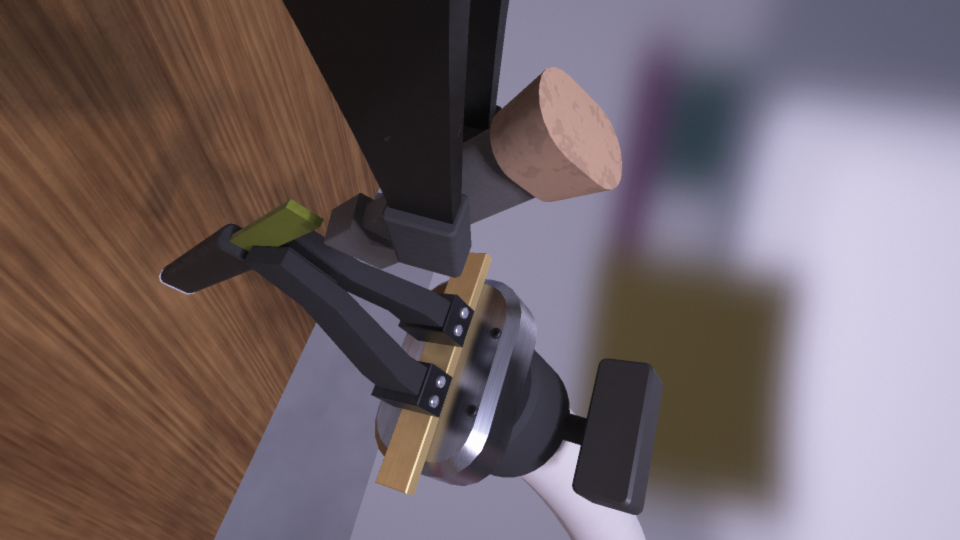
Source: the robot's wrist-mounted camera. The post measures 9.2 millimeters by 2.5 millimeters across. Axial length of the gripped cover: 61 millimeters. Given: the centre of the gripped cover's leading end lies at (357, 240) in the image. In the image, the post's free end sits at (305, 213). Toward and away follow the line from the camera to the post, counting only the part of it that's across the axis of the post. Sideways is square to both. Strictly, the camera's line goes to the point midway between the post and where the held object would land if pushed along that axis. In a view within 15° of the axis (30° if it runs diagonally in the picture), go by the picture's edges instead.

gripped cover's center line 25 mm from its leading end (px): (427, 206)
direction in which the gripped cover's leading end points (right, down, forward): [-0.71, 0.23, 0.67]
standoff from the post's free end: 12.4 mm
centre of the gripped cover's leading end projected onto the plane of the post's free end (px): (334, 248)
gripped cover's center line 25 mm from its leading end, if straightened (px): (418, 218)
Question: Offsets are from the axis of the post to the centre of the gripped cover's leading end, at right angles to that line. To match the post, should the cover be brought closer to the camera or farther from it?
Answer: Closer
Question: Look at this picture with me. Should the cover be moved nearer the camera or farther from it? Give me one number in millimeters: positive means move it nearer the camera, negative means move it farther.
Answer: +2.7 mm
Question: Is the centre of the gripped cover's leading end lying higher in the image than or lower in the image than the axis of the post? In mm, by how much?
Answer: lower, 10.4 mm
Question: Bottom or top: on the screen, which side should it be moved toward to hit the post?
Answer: top
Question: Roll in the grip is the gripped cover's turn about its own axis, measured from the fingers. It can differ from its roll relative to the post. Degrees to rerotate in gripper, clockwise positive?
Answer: +8°
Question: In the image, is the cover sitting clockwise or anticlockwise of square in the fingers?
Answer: anticlockwise
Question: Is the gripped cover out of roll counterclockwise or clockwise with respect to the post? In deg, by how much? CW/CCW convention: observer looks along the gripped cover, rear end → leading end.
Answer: counterclockwise, 8°
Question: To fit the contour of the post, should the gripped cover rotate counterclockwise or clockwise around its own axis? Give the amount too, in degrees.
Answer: clockwise, 8°
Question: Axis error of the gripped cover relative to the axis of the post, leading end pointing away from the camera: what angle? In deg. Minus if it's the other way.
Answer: -8
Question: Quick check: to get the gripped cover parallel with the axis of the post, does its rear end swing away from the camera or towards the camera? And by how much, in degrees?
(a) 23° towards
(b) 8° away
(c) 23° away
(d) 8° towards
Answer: d
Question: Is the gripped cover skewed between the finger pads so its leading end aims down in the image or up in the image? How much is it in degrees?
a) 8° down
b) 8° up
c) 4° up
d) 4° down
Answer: a
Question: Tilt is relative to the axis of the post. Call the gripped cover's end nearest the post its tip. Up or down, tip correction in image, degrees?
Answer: Up 3°
